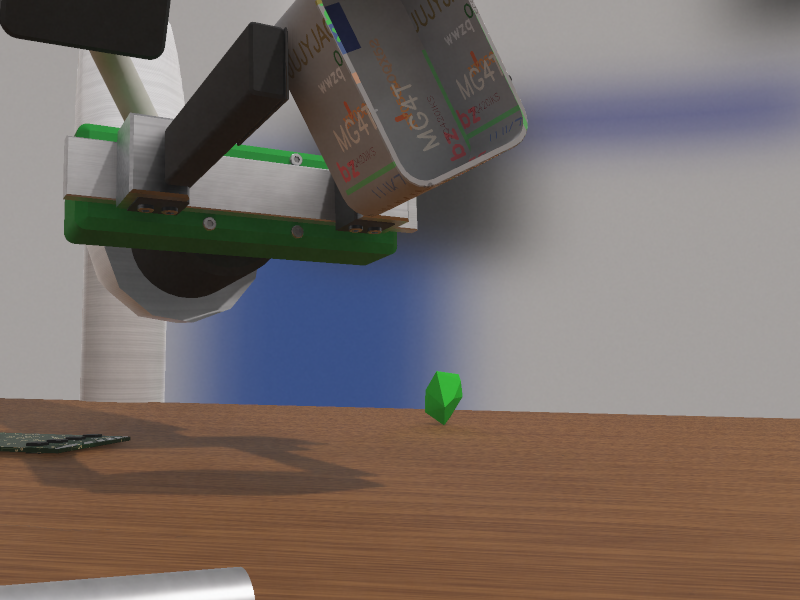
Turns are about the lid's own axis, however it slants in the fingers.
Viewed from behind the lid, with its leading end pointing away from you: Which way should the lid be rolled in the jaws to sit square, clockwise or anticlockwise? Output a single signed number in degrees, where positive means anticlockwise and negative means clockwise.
28
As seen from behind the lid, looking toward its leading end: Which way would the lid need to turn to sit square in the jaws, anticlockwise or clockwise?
Anticlockwise
